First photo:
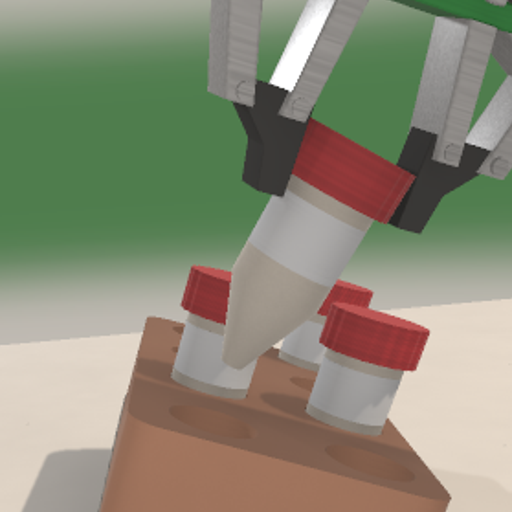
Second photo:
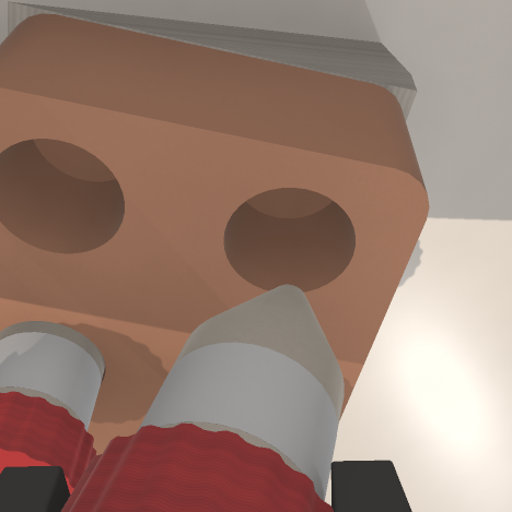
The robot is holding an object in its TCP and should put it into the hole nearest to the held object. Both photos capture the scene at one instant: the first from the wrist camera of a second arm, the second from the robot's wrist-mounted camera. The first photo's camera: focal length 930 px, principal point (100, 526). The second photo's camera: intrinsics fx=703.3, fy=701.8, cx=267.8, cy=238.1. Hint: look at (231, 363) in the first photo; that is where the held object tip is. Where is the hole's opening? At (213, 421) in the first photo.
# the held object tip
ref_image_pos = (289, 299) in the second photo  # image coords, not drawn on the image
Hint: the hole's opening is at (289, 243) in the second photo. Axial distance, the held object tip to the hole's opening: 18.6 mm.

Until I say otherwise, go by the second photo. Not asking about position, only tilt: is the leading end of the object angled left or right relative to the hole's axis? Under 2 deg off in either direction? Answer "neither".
right

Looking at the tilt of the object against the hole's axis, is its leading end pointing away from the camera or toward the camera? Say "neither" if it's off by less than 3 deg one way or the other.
away

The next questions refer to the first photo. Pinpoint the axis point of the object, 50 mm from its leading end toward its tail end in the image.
(322, 208)

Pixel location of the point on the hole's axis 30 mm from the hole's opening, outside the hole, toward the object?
(242, 326)

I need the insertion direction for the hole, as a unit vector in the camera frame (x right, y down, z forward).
[-0.24, 0.90, 0.37]

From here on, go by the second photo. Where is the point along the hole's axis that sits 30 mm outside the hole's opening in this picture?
(290, 341)

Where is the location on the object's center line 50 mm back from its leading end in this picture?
(218, 498)

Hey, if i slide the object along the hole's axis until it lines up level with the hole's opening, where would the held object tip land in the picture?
(288, 243)

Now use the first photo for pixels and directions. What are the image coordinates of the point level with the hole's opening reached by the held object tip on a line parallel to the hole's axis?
(213, 421)

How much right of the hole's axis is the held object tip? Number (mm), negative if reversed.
0.2
